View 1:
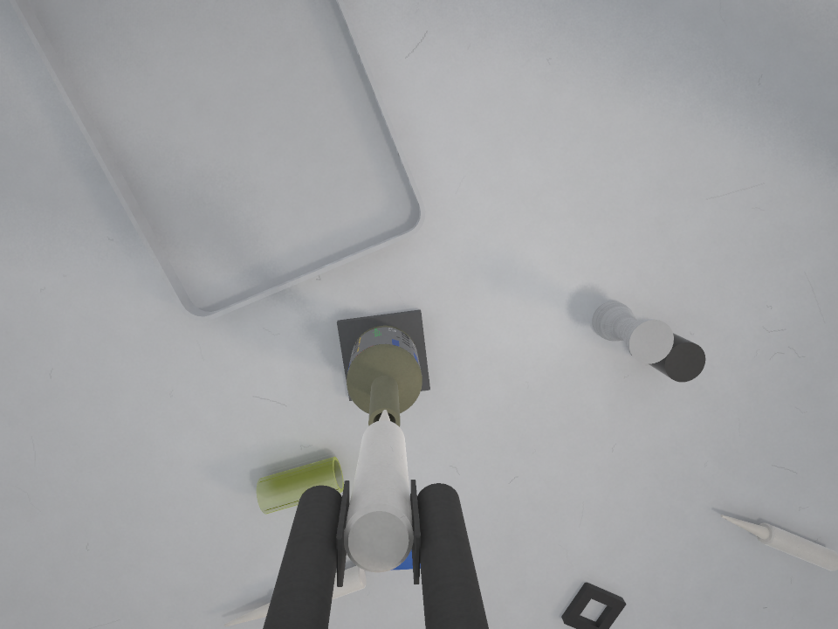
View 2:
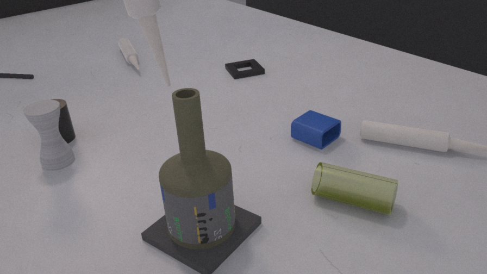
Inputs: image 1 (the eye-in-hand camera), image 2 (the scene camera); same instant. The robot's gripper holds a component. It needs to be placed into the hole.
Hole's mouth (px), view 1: (384, 422)
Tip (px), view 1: (385, 411)
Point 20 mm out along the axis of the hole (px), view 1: (384, 447)
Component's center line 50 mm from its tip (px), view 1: (382, 456)
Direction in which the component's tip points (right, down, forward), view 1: [-0.06, -0.03, 1.00]
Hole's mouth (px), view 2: (185, 93)
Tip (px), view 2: (169, 85)
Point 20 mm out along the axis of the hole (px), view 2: (180, 54)
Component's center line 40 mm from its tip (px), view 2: (142, 2)
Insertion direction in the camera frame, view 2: [0.05, 0.86, 0.51]
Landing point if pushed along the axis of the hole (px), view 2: (171, 99)
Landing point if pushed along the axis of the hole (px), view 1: (385, 403)
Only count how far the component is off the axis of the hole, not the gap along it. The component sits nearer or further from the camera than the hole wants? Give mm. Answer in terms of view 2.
Nearer, 5 mm.
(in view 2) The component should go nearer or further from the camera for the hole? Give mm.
Further, 5 mm.
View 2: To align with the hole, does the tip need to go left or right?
Right
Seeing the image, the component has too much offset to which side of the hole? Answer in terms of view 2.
The left
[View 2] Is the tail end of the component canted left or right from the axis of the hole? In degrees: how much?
Left, 8°
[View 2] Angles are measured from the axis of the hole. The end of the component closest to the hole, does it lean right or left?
It leans right.
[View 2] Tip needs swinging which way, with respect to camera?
Toward the camera.
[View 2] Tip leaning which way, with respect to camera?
Away from the camera.
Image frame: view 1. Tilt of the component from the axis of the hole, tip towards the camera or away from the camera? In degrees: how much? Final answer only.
Away, 11°
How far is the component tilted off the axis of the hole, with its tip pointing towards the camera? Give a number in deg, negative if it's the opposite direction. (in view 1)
-11
